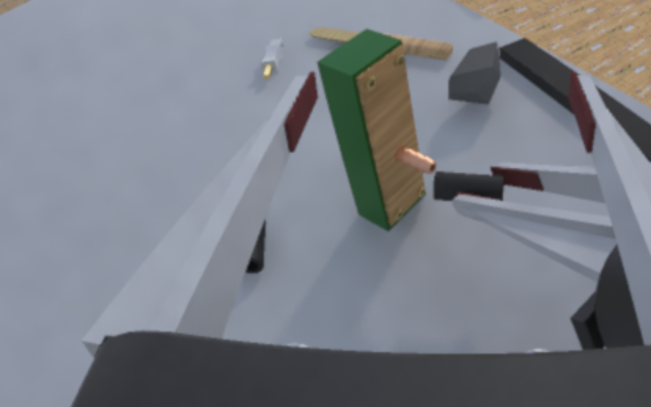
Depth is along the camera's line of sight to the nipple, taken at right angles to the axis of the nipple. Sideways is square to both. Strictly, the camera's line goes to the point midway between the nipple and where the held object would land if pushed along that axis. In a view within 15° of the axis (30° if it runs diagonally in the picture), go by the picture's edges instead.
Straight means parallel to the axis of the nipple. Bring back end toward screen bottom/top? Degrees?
Toward screen bottom, 20°

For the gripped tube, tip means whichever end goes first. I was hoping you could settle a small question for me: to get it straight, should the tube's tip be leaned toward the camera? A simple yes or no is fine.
No

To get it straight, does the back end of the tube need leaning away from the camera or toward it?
Toward the camera

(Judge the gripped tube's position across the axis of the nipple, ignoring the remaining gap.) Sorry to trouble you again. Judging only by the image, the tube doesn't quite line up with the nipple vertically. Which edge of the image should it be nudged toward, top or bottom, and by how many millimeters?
Top, 7 mm

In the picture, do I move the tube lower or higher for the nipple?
Move it higher in the picture.
